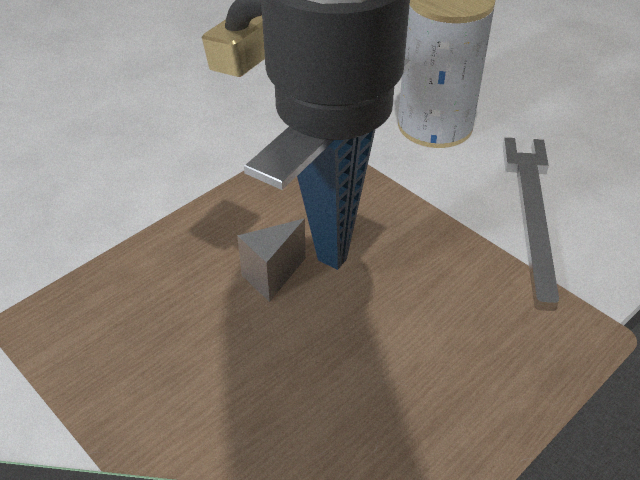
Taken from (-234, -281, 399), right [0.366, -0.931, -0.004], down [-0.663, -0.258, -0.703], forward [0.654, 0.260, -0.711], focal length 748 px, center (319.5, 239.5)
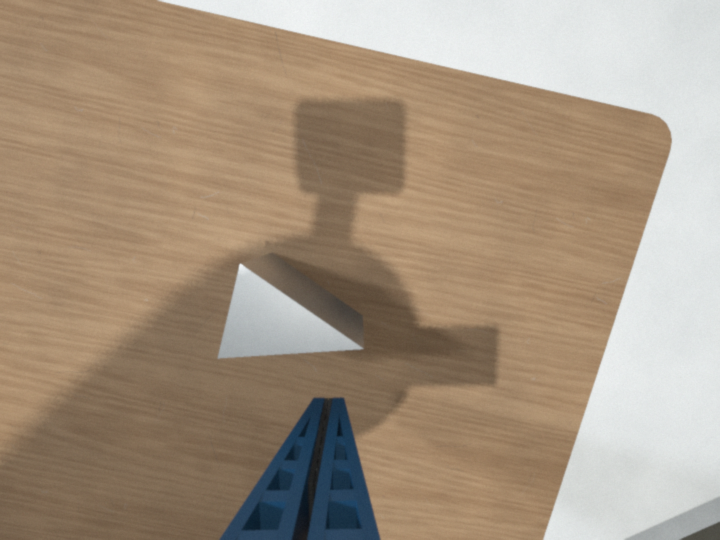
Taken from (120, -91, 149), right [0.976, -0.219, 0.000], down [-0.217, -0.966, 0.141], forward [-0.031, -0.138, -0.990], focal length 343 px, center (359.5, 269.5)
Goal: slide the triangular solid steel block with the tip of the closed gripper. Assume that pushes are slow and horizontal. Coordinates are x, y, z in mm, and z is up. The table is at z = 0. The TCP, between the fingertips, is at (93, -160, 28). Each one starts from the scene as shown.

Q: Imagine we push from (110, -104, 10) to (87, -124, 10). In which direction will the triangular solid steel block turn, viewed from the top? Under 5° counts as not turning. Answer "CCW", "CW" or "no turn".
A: CW

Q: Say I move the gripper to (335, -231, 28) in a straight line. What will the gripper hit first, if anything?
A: The can

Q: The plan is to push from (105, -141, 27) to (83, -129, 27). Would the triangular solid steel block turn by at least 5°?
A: No
